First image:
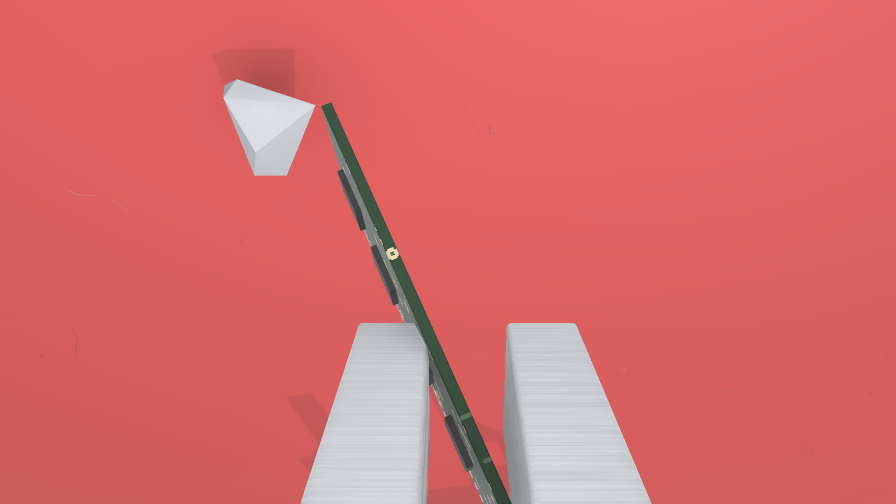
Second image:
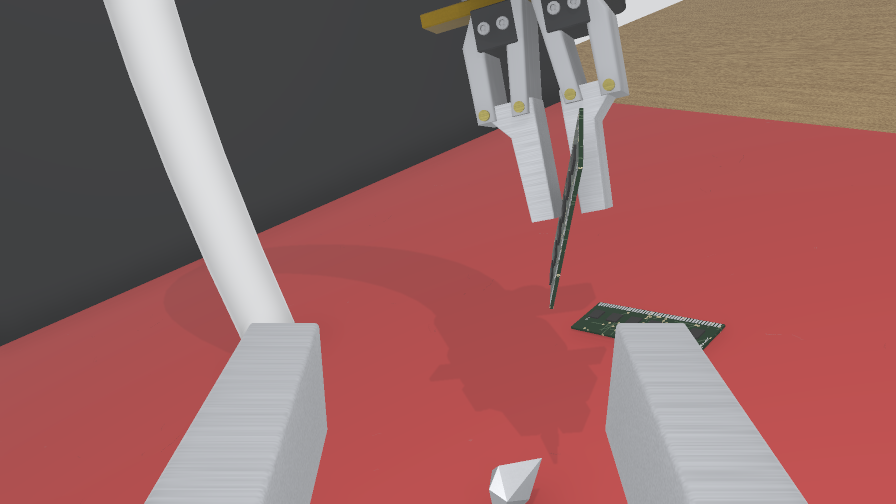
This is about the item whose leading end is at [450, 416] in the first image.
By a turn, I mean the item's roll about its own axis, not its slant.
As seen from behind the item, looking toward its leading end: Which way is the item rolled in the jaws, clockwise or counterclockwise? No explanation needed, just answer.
Counterclockwise
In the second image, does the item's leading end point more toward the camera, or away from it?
Toward
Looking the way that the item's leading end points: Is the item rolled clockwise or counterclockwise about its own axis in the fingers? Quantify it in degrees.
Counterclockwise, 24°
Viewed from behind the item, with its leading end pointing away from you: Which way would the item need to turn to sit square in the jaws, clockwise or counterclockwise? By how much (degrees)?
Clockwise, 24°
